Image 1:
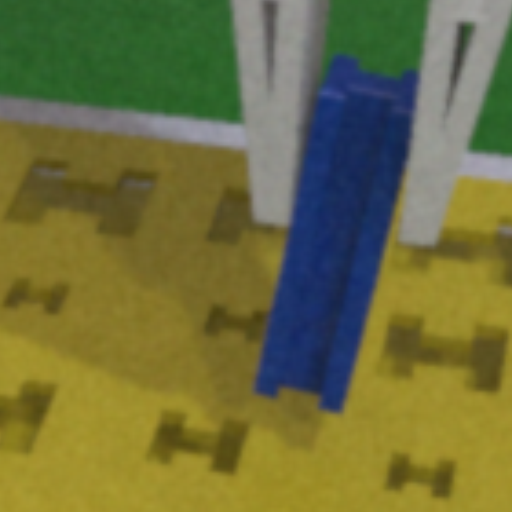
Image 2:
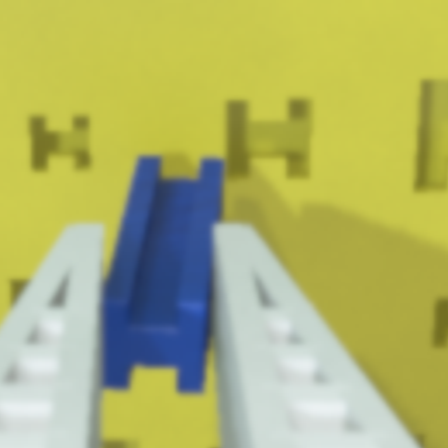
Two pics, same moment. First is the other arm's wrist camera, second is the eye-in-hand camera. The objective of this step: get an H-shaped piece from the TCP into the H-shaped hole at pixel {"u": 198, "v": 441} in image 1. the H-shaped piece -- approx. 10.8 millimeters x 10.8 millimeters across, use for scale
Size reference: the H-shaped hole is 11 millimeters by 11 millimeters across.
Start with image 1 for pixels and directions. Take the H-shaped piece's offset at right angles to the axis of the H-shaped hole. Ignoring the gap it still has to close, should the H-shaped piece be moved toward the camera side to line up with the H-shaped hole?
Yes
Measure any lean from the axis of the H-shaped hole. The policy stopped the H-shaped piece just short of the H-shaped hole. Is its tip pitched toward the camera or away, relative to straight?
Its tip is pitched toward the camera.
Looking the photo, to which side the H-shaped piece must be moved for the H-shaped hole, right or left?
Left
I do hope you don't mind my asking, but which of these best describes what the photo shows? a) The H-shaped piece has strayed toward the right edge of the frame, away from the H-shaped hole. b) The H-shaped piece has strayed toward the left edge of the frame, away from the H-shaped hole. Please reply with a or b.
a
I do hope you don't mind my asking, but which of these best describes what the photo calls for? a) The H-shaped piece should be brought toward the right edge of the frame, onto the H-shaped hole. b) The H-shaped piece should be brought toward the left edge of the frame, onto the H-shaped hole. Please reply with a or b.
b
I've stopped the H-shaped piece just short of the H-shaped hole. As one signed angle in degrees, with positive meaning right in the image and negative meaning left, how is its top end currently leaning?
6°
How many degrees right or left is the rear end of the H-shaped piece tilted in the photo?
6° right.
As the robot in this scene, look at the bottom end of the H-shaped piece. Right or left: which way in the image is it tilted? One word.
left
